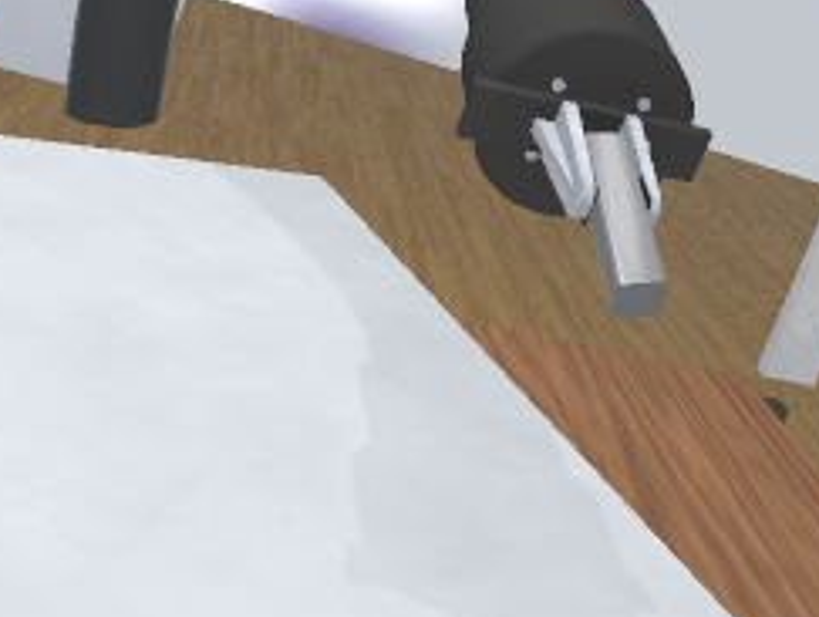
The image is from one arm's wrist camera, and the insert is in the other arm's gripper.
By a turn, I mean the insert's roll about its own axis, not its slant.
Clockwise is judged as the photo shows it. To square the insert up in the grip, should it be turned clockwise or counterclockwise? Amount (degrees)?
Clockwise, 16 degrees
